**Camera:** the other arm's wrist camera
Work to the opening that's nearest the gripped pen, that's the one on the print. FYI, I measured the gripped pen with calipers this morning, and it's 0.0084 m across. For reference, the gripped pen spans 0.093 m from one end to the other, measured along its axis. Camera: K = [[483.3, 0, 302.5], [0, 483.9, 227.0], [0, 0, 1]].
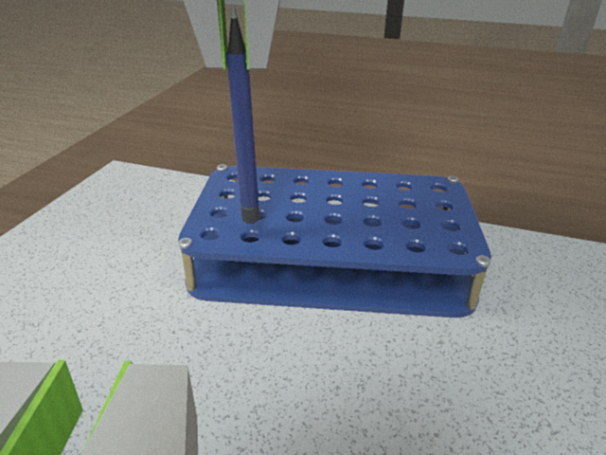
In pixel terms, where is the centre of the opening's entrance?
[250, 236]
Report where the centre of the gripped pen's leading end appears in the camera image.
[251, 220]
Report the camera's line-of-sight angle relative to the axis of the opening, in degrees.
55 deg
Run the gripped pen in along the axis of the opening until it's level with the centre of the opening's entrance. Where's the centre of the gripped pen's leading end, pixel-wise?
[251, 235]
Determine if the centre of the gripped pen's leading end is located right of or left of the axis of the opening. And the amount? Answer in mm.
right, 0.5 mm
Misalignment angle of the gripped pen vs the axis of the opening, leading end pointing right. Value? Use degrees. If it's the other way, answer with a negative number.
+1
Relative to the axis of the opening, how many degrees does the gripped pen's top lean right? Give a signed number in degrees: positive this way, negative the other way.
-1
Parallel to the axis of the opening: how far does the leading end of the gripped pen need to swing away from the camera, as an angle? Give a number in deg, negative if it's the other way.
0
